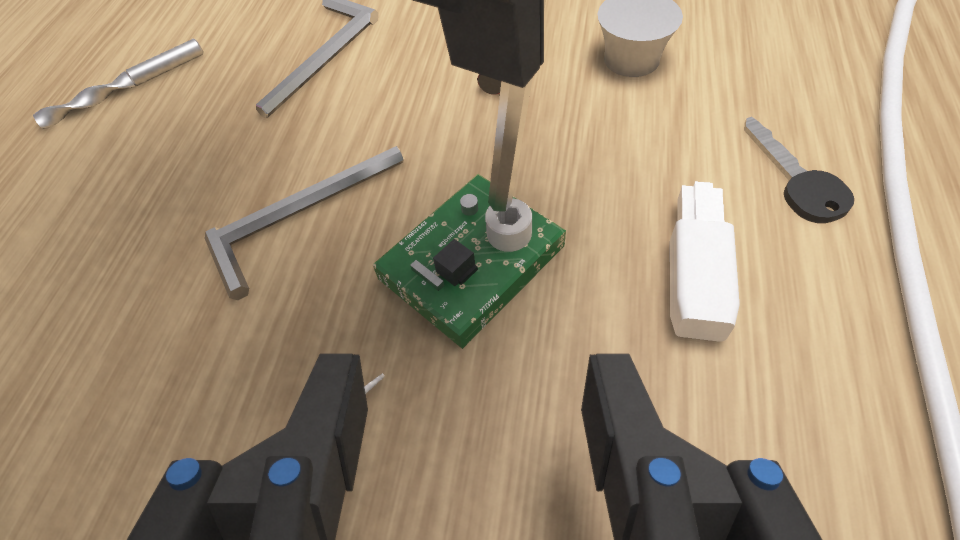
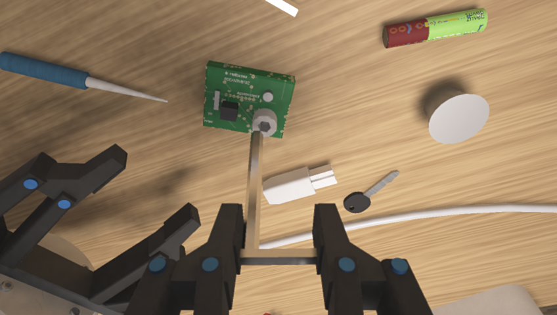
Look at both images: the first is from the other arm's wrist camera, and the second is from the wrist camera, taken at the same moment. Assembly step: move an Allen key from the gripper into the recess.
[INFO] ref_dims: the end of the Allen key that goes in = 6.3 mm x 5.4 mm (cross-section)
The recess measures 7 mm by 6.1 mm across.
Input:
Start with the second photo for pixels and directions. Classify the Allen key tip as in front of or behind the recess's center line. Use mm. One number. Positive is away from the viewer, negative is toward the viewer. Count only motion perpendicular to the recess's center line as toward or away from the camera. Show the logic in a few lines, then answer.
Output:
The second photo: tip at [257, 134], recess at [264, 127]
The first photo: tip at [499, 203], recess at [508, 215]
Let g be the gap along the axis, d the offset away from the second photo's camera, and s the offset to the right in the second photo
s ≈ -3.3 mm
In the second photo it looks 3.9 mm out along the axis: 0.52 g + 0.85 d + 0.02 s = 3.9
In the first photo it looks 3.1 mm out along the axis: 0.62 g - 0.48 d + 0.62 s = 3.1
Solving: g = 8.1 mm, d = -0.3 mm
Answer: -0.3

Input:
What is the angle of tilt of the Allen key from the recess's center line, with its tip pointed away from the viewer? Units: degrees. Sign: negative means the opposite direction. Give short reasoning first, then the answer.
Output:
If it were straight, the Allen key would be seen about 33° from end-on
It's seen about 40° from end-on
Its back end leans 40 - 33 = 7° away from the viewer, so its tip points toward the viewer
Answer: -7

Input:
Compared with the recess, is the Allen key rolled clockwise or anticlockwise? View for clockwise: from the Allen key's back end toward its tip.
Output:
anticlockwise

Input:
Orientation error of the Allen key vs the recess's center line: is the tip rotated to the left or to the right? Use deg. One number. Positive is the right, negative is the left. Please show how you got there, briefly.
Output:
Tip at [257, 134]
50 mm back along its center line: [252, 217]
If it were straight, that would be at [249, 206]
The difference has a component of 3.0 px to the right
At about 2.63 px/mm, that's 3.0 / 2.63 = 1.1 mm
Its back end leans asin(1.1 / 50) = 1° that way, so its tip points to the left
Answer: -1
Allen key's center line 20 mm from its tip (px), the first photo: [506, 154]
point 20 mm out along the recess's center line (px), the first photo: [506, 166]
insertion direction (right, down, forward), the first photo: [0.07, 0.55, 0.83]
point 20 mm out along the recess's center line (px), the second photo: [262, 148]
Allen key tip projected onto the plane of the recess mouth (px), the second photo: [258, 126]
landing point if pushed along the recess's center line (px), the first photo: [500, 222]

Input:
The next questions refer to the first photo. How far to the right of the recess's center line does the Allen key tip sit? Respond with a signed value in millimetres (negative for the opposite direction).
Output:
-2.3

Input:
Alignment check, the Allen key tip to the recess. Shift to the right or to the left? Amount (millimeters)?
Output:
2.3 mm right

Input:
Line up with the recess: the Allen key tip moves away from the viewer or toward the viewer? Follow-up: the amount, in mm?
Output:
2.4 mm away
